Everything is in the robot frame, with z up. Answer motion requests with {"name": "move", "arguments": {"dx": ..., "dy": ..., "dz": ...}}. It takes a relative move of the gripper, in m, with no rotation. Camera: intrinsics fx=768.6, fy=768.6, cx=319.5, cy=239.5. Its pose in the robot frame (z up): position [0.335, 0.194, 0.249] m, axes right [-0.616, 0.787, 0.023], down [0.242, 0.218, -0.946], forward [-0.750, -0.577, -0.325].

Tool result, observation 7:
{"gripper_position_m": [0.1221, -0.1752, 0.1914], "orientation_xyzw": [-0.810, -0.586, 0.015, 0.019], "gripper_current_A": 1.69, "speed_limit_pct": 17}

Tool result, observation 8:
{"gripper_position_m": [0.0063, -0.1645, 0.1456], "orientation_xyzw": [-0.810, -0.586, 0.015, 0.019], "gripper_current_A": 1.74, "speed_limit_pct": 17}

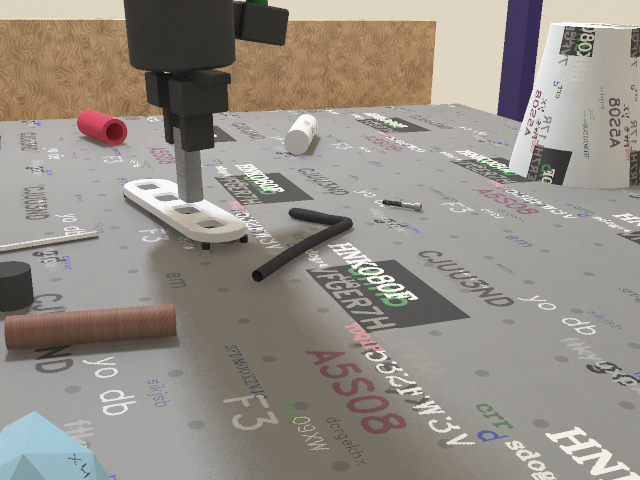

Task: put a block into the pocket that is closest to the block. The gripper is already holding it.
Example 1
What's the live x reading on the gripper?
0.0063 m
